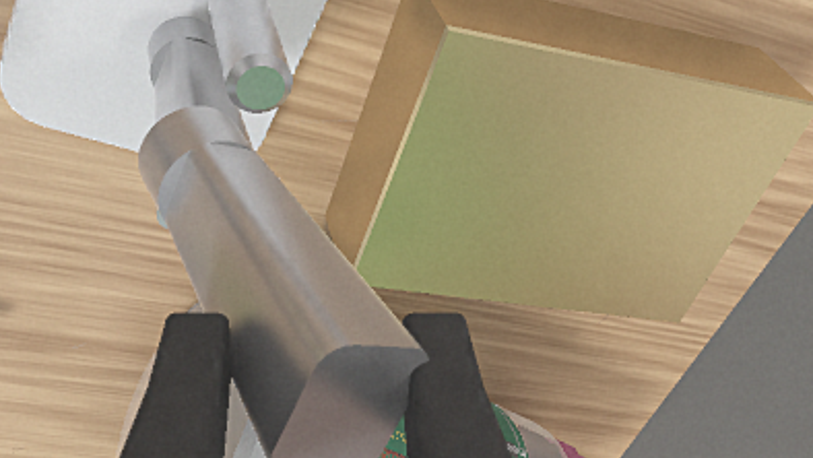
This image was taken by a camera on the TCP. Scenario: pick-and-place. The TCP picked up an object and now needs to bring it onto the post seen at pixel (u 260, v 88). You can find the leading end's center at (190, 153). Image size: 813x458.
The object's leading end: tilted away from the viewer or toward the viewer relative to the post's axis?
Toward

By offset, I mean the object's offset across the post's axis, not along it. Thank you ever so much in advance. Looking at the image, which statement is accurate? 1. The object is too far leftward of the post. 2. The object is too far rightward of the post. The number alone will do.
1

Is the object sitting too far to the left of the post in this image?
Yes

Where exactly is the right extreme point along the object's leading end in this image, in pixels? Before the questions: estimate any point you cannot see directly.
(240, 136)

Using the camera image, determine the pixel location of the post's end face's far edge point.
(264, 109)

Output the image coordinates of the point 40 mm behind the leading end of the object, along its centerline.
(327, 376)

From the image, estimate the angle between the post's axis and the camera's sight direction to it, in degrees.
30°

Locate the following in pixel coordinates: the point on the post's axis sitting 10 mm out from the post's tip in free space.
(271, 127)

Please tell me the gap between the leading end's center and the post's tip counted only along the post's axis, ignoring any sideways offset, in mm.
13 mm

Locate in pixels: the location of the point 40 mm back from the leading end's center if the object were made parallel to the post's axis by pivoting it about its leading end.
(225, 396)

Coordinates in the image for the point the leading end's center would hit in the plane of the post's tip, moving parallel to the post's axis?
(182, 97)
